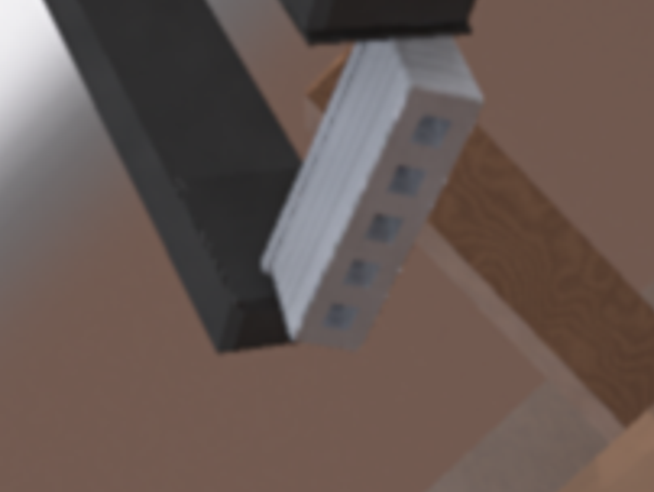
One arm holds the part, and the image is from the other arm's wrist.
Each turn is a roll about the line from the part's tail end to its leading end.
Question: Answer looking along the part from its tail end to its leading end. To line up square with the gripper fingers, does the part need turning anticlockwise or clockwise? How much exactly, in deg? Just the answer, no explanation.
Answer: clockwise, 9 deg
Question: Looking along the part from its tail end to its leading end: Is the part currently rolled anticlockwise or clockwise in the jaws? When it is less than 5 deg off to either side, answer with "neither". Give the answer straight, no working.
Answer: anticlockwise
